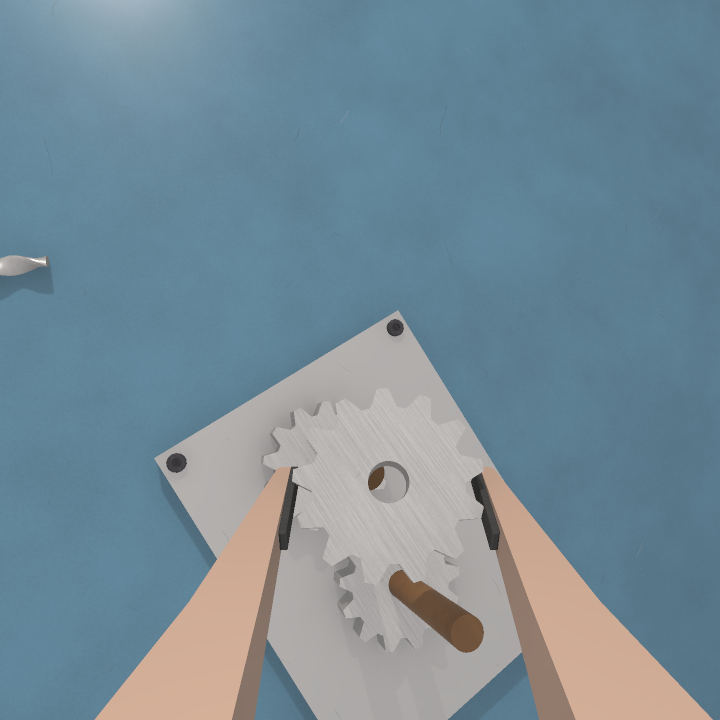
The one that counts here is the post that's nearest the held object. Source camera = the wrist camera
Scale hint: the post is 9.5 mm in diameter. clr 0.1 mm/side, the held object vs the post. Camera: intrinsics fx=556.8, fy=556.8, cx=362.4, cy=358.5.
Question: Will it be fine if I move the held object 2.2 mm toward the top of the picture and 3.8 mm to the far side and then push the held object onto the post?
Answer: Not yet. That move goes the wrong way. Swing the held object's rear end 6 degrees toward the bottom of the picture and 16 degrees to the far side, pivoting on its leading end. Shift the held object 2.2 mm toward the top of the picture and 3.8 mm to the near side. Then push it straight on.
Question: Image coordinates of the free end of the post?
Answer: [367, 472]
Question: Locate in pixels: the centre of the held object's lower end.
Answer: [386, 485]
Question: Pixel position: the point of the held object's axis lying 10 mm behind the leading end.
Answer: [388, 482]
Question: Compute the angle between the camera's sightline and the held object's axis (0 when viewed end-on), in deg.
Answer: 5 degrees
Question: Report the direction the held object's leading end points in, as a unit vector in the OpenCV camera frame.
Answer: [0.00, 0.30, 0.95]
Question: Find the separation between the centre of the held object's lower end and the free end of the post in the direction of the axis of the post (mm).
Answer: 6.9 mm
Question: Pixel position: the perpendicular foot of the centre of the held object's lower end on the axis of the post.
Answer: [374, 473]
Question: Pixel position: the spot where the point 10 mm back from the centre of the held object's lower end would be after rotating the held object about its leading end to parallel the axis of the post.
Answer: [399, 488]
